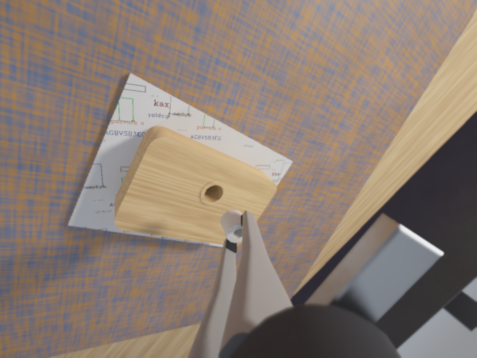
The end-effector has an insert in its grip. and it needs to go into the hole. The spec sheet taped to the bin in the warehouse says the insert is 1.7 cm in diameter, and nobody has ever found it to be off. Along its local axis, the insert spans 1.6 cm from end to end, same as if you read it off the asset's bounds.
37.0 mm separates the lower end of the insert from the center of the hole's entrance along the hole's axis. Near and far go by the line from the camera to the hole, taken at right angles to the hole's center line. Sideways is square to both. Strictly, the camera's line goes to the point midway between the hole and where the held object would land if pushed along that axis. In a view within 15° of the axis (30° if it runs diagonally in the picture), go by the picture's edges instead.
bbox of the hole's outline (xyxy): [204, 185, 223, 202]
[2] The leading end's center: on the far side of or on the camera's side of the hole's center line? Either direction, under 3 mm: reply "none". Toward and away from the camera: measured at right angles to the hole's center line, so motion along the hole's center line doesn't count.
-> none
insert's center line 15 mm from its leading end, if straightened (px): (240, 232)
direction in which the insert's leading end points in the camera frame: [-0.34, -0.47, 0.81]
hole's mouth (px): (213, 193)
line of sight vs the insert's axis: 43.5°
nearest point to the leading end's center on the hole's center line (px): (230, 220)
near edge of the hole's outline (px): (209, 187)
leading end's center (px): (231, 219)
